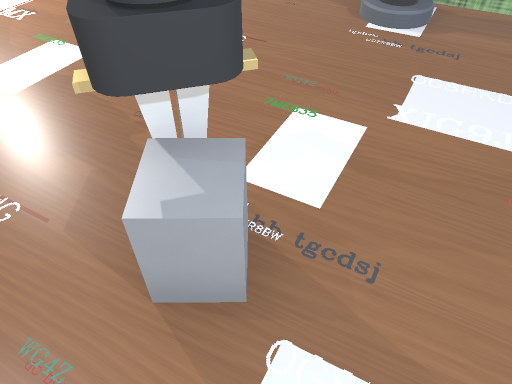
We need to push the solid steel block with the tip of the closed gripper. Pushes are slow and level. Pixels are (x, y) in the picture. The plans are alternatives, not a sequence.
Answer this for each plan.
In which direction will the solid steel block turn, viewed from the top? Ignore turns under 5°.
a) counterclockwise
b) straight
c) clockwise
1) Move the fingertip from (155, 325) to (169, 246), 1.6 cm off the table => c
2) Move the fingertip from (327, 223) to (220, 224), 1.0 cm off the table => a
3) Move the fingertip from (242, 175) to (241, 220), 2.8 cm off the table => c
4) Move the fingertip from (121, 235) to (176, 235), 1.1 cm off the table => c
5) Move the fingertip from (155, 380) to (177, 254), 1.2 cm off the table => c
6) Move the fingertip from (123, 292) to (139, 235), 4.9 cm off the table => c
